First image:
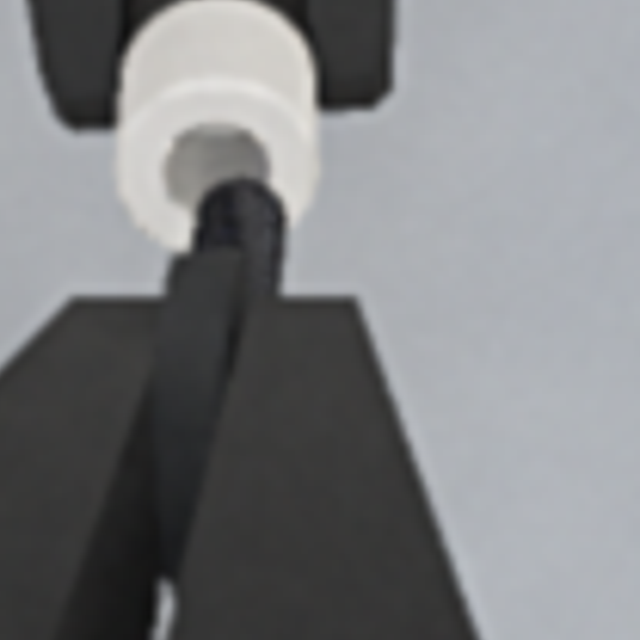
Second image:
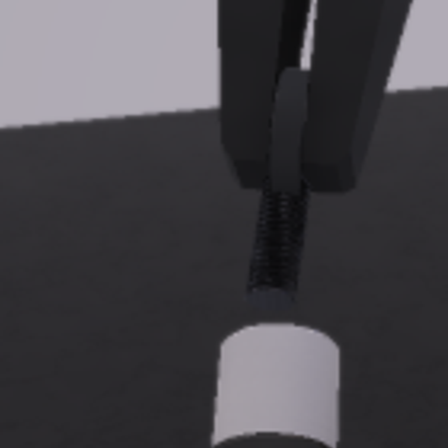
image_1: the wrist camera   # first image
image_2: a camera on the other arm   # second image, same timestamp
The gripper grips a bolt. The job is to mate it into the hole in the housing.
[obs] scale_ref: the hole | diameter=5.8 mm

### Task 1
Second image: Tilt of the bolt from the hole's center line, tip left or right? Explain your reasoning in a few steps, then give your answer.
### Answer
Tip at [269, 300]
20 mm back along its center line: [296, 126]
If it were straight, that would be at [281, 127]
The difference has a component of 14.8 px right
At about 9.63 px/mm, that's 14.8 / 9.63 = 1.5 mm
Its back end leans asin(1.5 / 20) = 4° that way, so its tip points left
Answer: left

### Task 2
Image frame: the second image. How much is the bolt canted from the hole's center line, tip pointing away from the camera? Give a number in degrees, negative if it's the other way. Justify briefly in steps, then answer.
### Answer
Tip at [269, 300]
20 mm back along its center line: [296, 126]
If it were straight, that would be at [281, 127]
The difference has a component of 2.7 px towards the camera
At about 5.4 px/mm, that's 2.7 / 5.4 = 0.5 mm
Its back end leans asin(0.5 / 20) = 1° that way, so its tip points away from the camera
Answer: 1

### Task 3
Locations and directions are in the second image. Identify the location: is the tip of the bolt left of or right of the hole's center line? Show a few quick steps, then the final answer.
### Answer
Tip at [269, 300], hole at [280, 347]
Gap along the axis ≈ 4.8 mm
Pushed straight in, it lands at [266, 347]
Its miss has a component of 13.8 px left
Scale that way ≈ 10.77 px/mm
Offset = 13.8 / 10.77 = 1.3 mm
Answer: left
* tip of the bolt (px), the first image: [241, 216]
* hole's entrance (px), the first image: [217, 172]
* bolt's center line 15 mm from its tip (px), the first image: [217, 383]
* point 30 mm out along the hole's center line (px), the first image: [214, 533]
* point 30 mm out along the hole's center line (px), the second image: [296, 87]
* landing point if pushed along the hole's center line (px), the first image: [241, 169]
